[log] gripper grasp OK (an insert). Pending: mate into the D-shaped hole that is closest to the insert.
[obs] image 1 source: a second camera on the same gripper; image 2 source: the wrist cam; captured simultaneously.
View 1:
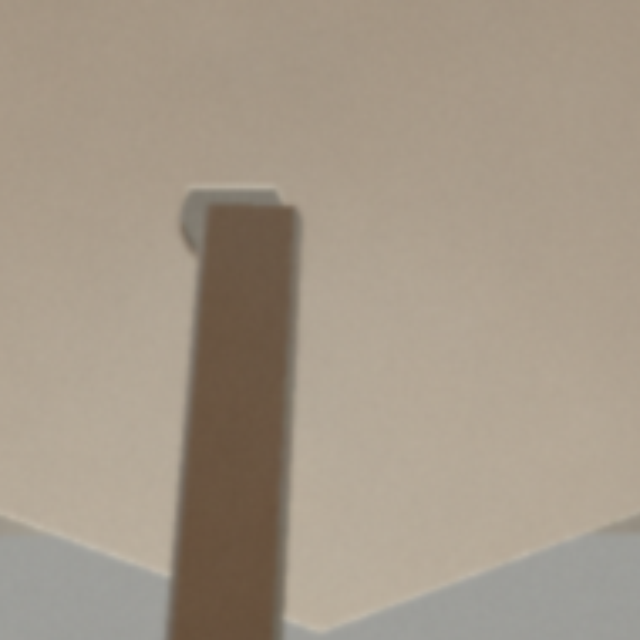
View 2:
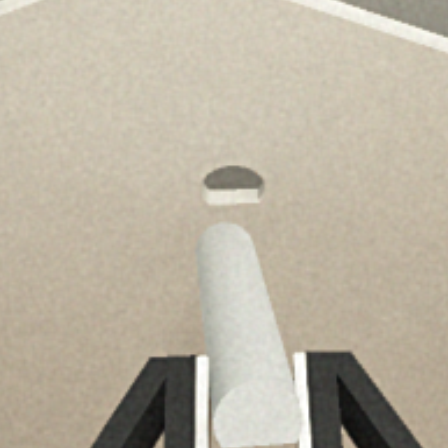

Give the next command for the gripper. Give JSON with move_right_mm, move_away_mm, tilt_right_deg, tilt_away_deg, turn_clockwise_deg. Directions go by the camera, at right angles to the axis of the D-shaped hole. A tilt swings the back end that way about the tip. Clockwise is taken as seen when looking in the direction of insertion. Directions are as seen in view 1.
{"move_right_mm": -1.6, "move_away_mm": 2.7, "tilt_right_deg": 5, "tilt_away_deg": -33, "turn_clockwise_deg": 0}
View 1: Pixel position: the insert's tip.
(251, 223)
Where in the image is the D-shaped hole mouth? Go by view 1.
(232, 219)
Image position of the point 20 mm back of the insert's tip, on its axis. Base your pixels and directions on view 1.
(237, 431)
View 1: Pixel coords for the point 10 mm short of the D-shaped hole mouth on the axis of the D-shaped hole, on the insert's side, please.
(234, 257)
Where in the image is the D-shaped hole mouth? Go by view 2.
(233, 189)
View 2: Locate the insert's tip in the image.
(224, 251)
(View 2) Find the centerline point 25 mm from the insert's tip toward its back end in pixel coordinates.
(236, 308)
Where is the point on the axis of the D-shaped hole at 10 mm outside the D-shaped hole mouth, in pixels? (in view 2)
(234, 241)
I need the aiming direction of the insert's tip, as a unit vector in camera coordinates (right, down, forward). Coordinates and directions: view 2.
[-0.12, -0.33, 0.94]
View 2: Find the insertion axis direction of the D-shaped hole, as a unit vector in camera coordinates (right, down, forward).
[-0.05, -0.80, 0.60]
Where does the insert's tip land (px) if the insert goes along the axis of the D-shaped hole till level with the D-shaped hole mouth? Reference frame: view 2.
(224, 202)
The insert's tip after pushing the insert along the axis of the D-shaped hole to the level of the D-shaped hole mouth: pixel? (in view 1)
(249, 188)
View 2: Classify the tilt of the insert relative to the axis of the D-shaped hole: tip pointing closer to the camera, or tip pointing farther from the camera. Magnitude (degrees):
34° farther
